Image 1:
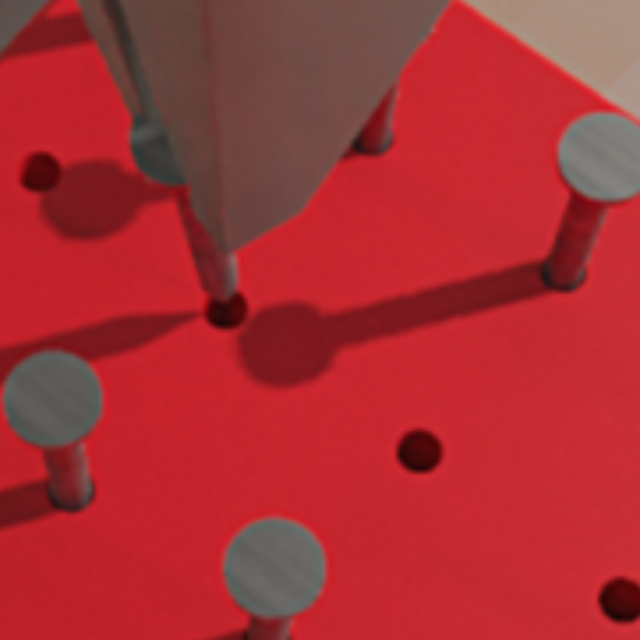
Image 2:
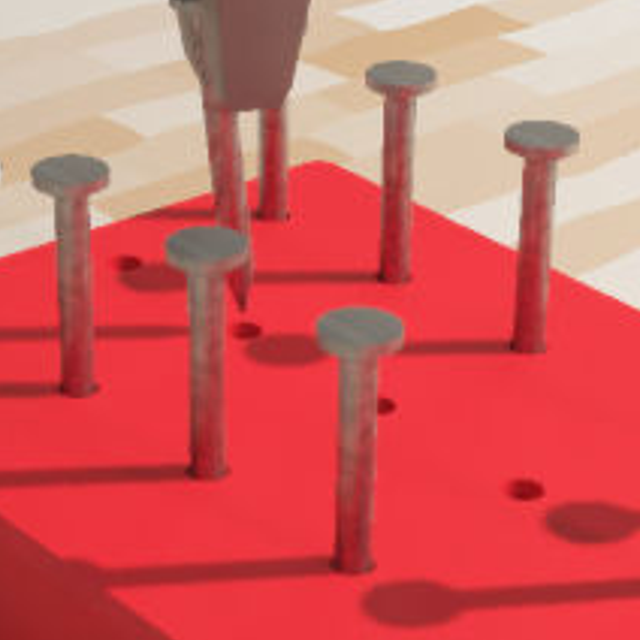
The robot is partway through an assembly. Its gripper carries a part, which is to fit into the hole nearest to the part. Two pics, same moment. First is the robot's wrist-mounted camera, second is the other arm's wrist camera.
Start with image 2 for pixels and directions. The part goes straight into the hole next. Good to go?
No. Tilt the part's top 6° to the right, pivoting on its tip. Then guide it straight in.
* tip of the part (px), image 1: (224, 298)
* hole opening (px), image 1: (225, 308)
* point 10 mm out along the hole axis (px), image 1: (225, 254)
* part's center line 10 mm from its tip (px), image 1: (211, 250)
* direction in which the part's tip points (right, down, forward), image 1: [0.09, 0.28, 0.95]
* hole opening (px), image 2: (243, 330)
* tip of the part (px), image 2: (243, 312)
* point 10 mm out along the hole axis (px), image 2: (243, 224)
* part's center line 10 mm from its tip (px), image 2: (231, 207)
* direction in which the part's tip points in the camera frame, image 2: [0.08, 0.84, 0.54]
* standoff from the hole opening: 2 mm
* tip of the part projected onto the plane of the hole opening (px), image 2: (243, 330)
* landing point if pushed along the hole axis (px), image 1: (224, 307)
